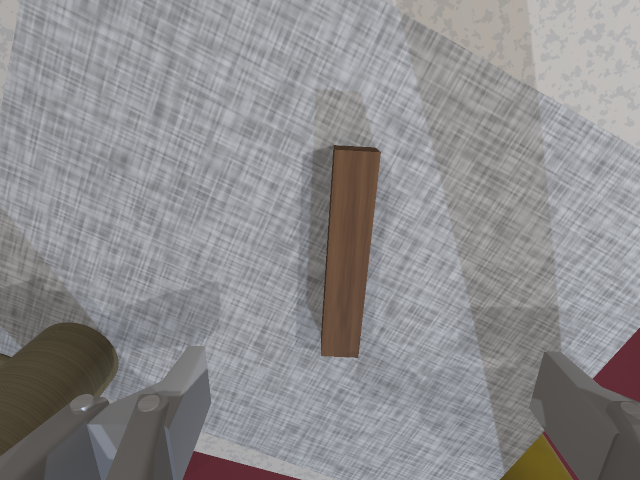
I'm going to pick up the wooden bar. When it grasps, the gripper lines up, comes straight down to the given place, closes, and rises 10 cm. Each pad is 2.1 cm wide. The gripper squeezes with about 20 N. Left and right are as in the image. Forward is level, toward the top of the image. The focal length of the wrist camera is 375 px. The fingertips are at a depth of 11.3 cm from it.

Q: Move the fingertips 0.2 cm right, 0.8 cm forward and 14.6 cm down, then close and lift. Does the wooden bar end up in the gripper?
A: Yes.

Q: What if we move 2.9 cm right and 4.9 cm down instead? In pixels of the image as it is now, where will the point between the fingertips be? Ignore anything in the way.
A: (424, 297)

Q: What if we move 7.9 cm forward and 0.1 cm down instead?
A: (388, 100)
